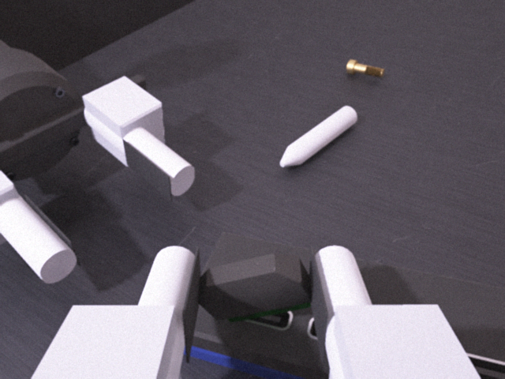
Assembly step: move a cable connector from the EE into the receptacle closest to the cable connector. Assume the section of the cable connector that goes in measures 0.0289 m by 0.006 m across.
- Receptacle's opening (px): (247, 310)
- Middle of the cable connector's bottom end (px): (269, 307)
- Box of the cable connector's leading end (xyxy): [228, 291, 311, 322]
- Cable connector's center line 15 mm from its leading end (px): (253, 286)
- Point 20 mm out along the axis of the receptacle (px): (241, 274)
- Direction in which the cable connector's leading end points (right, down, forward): [0.36, 0.60, 0.71]
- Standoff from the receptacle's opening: 5.5 mm
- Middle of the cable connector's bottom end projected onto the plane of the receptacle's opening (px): (270, 316)
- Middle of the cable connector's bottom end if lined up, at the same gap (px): (245, 301)
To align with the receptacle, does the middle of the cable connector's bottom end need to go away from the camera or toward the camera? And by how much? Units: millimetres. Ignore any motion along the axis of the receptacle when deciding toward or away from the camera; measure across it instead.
Away, 3.4 mm
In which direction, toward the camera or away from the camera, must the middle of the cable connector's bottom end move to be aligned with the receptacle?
Away
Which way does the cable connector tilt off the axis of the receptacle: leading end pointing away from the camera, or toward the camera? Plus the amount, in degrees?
Away, 6 degrees
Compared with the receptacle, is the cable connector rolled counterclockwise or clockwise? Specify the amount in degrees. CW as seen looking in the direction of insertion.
Counterclockwise, 19 degrees
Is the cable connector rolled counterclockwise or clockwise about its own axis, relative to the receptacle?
Counterclockwise
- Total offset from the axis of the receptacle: 8.2 mm
